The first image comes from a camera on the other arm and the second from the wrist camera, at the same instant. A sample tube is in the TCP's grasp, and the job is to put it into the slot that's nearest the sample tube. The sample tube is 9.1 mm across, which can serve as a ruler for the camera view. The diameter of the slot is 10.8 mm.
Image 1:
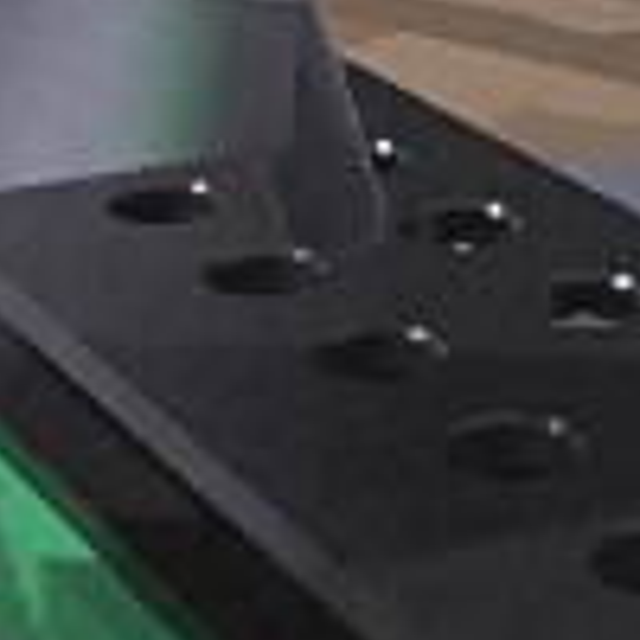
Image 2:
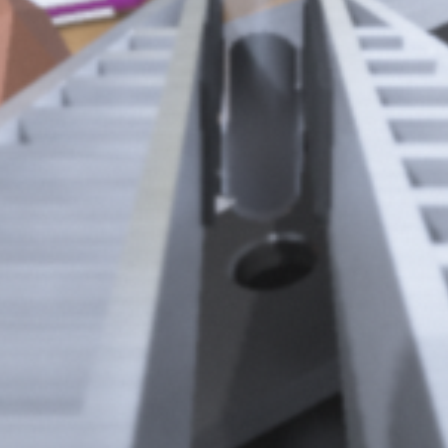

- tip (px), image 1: (338, 235)
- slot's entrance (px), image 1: (376, 352)
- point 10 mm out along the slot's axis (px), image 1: (372, 247)
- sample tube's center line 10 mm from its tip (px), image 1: (307, 142)
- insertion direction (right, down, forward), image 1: [0.06, 0.93, 0.36]
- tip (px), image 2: (261, 195)
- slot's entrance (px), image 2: (273, 261)
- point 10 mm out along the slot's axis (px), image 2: (256, 196)
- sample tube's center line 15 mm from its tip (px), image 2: (262, 103)
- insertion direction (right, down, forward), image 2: [0.22, 0.88, 0.43]
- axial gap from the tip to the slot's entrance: 11.7 mm
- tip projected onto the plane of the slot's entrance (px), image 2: (282, 273)
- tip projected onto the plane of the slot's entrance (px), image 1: (343, 358)
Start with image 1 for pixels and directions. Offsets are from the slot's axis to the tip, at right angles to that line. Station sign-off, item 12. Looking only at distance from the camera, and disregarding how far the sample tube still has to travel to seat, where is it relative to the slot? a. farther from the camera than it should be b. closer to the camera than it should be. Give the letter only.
b
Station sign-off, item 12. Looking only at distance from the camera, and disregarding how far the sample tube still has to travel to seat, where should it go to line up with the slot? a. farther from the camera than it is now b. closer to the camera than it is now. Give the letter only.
a
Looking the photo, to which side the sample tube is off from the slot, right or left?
Left
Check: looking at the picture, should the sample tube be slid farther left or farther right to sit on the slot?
Farther right
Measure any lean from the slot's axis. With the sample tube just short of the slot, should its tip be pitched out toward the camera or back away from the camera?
Out toward the camera
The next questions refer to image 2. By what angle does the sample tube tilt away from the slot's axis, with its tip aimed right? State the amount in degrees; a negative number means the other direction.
-10
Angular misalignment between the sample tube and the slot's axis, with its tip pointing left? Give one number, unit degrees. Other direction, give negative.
10
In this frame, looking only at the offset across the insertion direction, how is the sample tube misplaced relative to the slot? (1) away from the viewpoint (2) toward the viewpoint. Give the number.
2
